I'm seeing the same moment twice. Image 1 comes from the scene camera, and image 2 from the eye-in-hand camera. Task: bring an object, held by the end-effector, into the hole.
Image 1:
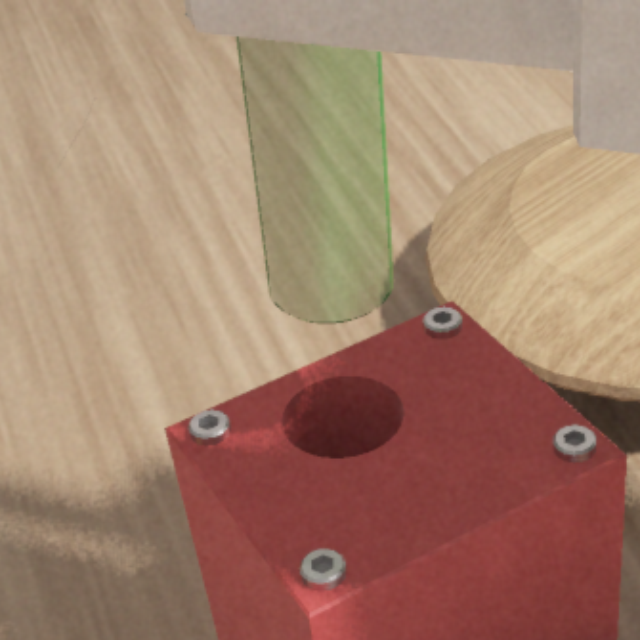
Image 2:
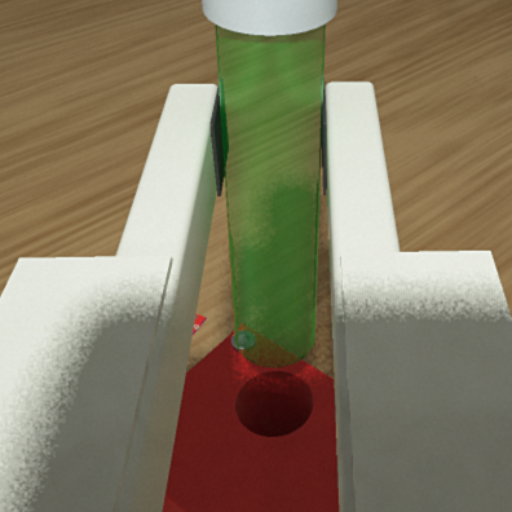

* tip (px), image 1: [331, 289]
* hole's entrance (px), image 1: [342, 415]
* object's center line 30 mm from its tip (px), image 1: [314, 100]
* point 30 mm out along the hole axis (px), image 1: [321, 257]
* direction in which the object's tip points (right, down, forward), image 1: [0.05, 0.74, 0.67]
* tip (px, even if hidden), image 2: [275, 337]
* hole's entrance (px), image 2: [274, 402]
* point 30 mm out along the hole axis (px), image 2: [268, 316]
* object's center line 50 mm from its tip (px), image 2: [272, 156]
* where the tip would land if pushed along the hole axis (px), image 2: [279, 403]
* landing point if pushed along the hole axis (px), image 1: [347, 411]
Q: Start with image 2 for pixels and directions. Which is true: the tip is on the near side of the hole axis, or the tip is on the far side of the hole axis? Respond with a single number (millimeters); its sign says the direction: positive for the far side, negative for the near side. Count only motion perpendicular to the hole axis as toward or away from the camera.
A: 0
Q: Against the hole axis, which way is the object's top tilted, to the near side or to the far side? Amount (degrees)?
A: near side, 1.3°
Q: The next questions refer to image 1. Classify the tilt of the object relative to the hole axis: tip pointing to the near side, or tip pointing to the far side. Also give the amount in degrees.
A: near side, 1.1°
